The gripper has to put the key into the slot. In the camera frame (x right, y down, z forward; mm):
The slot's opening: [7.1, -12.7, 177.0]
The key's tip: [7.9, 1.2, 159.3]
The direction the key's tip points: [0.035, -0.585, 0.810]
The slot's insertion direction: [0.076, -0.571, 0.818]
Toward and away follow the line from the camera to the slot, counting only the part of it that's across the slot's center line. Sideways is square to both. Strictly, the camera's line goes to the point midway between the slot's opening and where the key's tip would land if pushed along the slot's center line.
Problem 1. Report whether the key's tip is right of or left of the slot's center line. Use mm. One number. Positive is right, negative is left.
2.5
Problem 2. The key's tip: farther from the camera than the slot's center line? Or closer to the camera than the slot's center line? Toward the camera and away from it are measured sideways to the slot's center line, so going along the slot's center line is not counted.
Farther
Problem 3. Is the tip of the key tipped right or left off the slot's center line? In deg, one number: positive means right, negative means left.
-2
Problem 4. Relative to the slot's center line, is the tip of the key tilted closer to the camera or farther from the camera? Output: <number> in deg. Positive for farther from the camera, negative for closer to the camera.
-1
